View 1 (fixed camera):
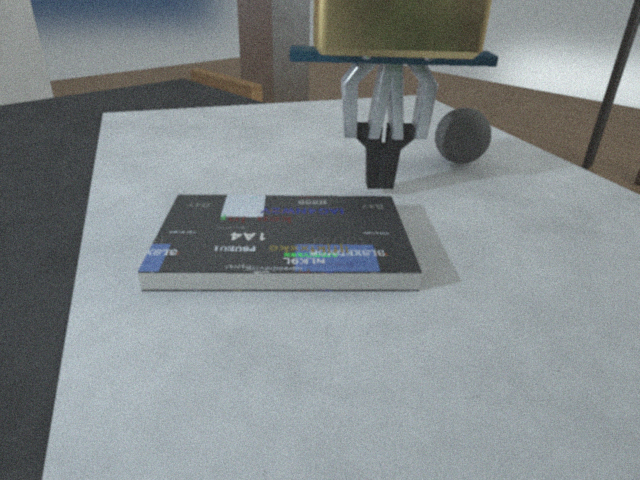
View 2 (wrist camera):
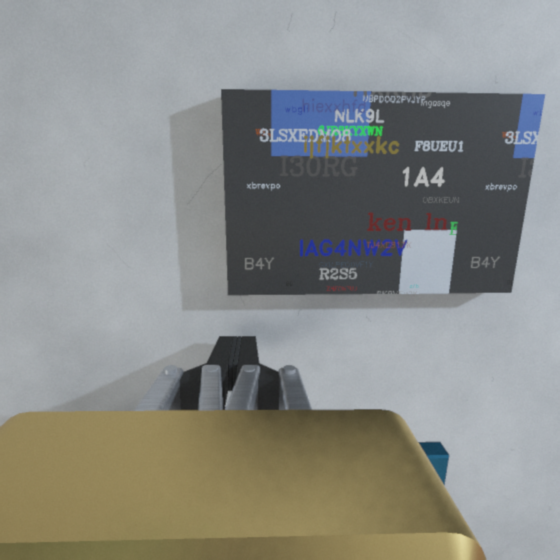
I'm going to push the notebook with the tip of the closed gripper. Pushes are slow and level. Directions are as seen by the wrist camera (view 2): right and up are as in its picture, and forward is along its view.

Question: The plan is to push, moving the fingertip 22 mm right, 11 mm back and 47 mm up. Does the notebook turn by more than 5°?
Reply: Yes.

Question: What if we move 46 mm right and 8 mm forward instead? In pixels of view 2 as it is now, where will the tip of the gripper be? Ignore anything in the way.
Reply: (332, 345)

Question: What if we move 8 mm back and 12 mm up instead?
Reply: (235, 324)

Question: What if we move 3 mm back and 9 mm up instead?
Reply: (236, 330)
